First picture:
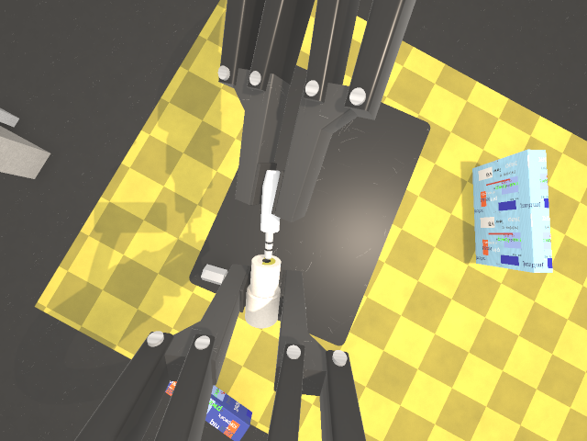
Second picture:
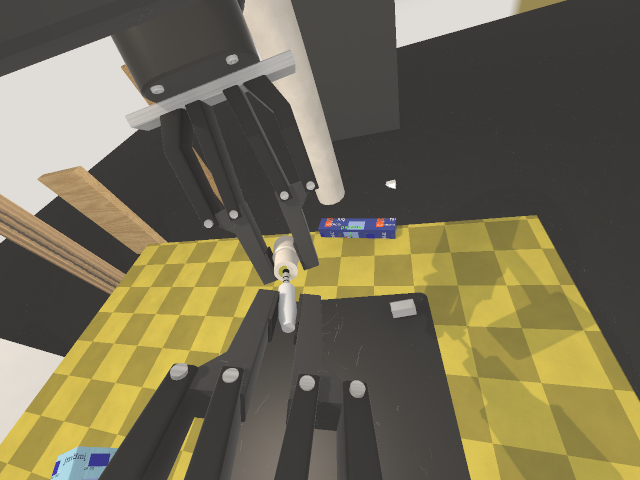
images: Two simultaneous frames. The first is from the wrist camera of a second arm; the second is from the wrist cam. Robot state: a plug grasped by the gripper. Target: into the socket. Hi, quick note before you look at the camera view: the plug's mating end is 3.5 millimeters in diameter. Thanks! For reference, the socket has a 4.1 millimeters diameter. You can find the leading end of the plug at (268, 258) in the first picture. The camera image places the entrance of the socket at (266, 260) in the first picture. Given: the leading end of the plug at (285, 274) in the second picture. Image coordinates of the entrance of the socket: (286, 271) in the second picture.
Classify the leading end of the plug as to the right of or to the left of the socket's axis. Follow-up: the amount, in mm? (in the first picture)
right, 0.6 mm

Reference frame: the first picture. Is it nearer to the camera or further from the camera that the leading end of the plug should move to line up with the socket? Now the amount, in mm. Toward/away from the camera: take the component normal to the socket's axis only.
nearer, 0.9 mm

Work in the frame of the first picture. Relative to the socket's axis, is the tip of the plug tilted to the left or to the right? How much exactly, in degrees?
right, 2°
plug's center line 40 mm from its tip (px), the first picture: (273, 171)
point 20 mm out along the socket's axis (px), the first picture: (270, 219)
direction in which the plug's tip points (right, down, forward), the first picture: [-0.08, 0.96, 0.27]
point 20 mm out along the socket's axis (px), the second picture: (285, 294)
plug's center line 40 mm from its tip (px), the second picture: (288, 327)
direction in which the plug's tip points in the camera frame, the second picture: [-0.15, -0.44, 0.89]
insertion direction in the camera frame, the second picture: [-0.12, -0.44, 0.89]
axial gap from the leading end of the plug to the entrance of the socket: 0.9 mm
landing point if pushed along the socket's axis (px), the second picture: (285, 273)
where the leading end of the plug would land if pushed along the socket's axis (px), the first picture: (267, 259)

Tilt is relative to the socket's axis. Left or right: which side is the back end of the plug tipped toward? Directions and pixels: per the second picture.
Right

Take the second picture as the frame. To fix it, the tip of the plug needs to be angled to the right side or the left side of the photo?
It needs to be angled to the right side.
